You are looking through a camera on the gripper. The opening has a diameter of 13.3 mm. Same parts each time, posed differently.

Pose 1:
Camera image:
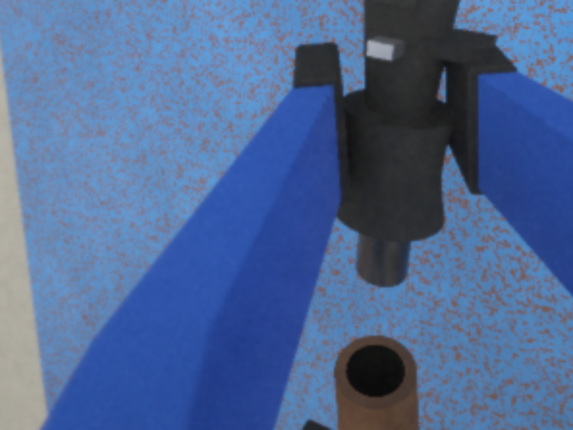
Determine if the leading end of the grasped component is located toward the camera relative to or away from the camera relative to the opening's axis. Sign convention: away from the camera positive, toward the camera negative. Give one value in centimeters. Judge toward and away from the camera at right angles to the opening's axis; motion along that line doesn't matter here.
0.3

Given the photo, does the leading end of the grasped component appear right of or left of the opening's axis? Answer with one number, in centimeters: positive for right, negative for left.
0.2

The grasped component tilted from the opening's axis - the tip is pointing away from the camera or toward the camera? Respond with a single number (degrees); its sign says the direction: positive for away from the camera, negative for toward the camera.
-7
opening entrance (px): (375, 369)
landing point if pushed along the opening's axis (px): (385, 356)

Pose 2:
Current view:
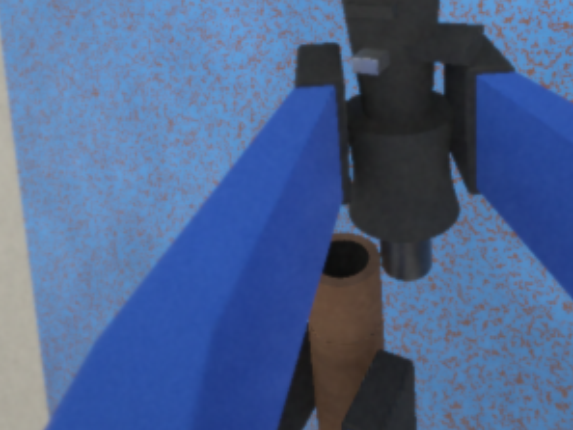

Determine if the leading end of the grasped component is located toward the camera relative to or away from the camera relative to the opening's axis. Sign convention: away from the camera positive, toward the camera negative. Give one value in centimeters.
-0.7

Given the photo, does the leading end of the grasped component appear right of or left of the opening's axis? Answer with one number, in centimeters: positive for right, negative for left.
1.5

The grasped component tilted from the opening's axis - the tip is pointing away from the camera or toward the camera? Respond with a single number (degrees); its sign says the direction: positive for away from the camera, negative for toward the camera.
-1
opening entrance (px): (341, 258)
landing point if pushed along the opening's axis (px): (407, 278)

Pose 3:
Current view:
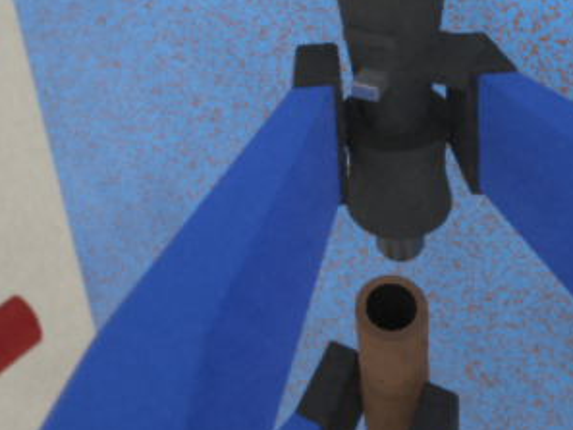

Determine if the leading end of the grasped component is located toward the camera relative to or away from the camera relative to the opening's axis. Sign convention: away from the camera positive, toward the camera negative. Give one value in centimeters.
0.0

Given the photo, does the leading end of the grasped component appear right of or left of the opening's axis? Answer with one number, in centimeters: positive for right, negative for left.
0.3

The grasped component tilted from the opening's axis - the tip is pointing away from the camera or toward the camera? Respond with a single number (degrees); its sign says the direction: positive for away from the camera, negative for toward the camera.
0
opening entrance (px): (391, 306)
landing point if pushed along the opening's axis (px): (402, 305)

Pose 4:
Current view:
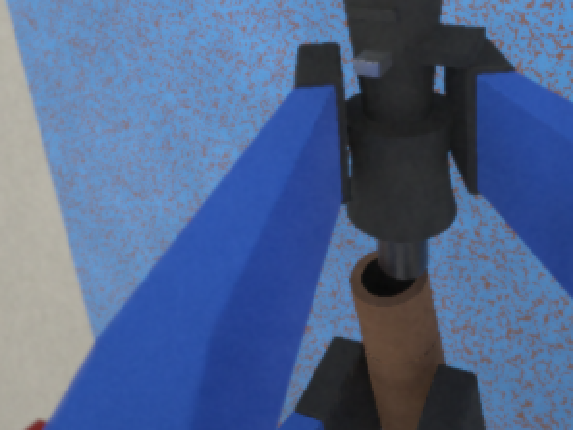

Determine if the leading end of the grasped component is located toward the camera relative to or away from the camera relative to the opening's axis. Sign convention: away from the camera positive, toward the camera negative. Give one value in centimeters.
-0.2

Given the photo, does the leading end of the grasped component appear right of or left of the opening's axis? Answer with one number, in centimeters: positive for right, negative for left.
0.4
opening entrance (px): (388, 274)
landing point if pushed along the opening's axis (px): (406, 278)

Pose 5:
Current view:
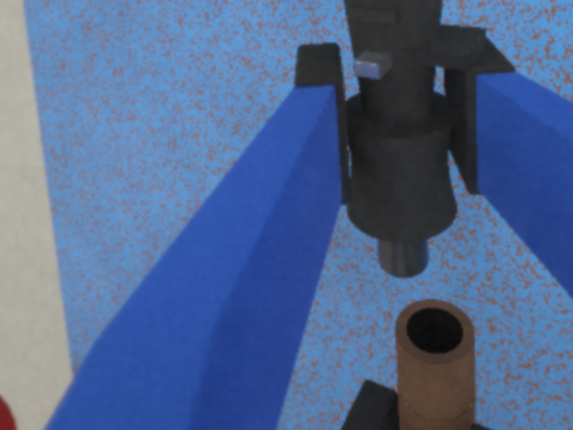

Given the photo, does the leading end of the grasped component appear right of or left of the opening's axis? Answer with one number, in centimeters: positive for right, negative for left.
-0.7

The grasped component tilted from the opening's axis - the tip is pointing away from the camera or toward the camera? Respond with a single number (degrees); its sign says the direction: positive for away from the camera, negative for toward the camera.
0
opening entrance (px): (434, 329)
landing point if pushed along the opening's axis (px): (406, 329)

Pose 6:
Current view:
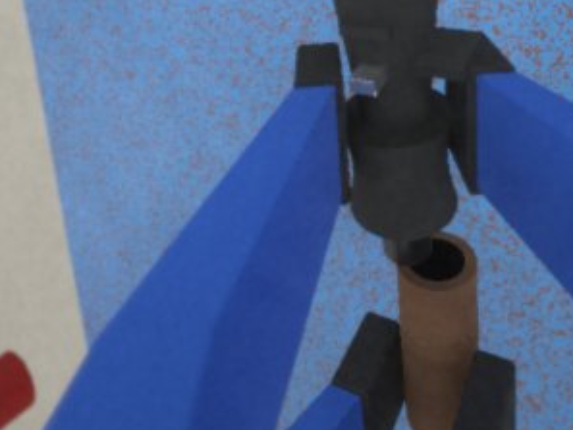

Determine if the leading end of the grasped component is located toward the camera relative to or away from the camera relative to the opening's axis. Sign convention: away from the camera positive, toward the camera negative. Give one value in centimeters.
0.3

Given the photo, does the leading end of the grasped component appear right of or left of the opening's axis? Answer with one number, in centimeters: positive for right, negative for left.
-0.6

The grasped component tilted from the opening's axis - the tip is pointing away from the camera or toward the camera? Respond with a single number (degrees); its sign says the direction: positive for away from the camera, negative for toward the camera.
4
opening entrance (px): (435, 258)
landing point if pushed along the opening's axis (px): (407, 250)

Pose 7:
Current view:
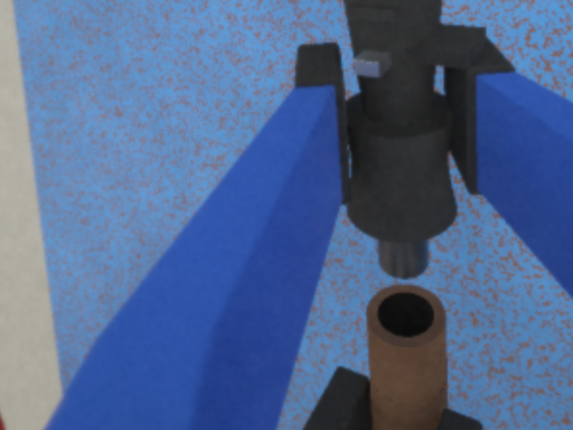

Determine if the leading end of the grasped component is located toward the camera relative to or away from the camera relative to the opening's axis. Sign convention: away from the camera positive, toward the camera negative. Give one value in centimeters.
0.0

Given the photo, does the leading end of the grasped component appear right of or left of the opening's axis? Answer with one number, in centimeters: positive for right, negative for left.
0.0

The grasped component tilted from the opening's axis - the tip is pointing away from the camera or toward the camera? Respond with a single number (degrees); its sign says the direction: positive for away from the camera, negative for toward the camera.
0
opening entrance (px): (405, 313)
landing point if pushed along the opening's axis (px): (405, 313)
